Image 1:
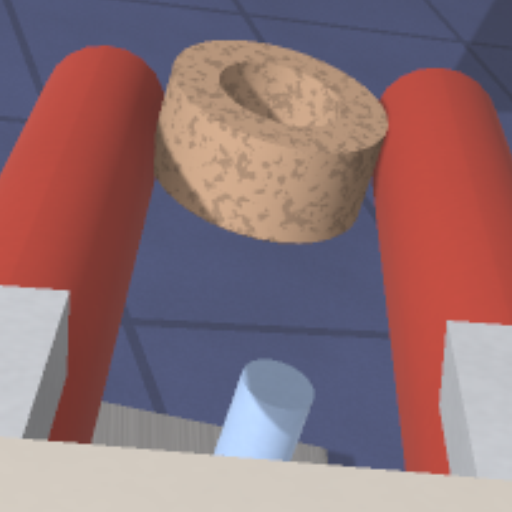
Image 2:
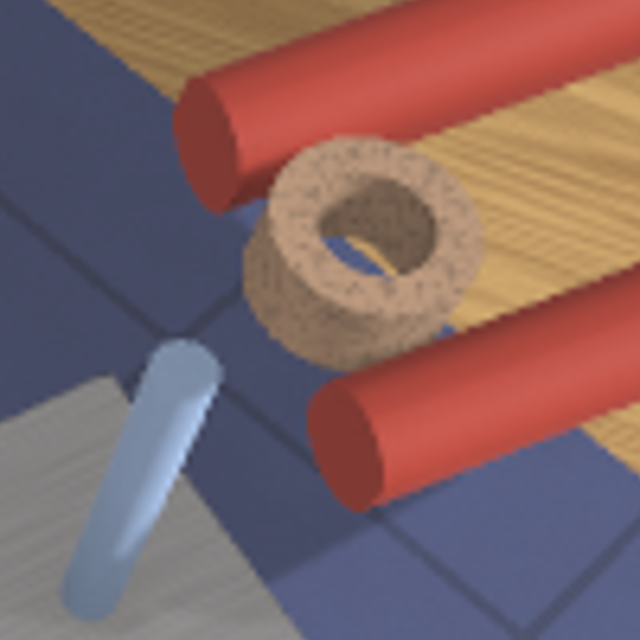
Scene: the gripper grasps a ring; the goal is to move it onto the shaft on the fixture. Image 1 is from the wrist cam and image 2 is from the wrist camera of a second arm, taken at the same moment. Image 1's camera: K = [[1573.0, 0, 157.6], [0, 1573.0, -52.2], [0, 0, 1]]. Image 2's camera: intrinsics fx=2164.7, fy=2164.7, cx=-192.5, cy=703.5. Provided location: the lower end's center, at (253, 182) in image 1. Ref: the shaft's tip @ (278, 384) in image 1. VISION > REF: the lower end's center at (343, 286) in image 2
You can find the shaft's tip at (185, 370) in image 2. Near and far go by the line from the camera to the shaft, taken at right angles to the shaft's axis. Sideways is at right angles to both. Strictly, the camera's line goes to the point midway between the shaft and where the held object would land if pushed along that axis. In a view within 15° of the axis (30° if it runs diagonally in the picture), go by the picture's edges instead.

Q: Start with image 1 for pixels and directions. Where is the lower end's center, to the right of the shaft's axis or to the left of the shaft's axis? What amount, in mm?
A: 7.7 mm left
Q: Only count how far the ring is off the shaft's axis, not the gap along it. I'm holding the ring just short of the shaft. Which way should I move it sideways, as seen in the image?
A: Right.
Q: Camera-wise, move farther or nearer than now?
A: Farther
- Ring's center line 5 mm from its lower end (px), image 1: (269, 130)
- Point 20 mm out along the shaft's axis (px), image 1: (344, 200)
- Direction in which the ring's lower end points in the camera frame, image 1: [-0.24, 0.90, 0.37]
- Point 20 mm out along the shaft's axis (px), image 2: (241, 240)
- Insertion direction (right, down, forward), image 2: [-0.09, 0.43, 0.90]
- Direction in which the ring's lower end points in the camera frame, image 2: [-0.09, 0.41, 0.91]
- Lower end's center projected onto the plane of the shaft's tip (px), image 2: (272, 425)
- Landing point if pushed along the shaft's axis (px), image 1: (183, 391)
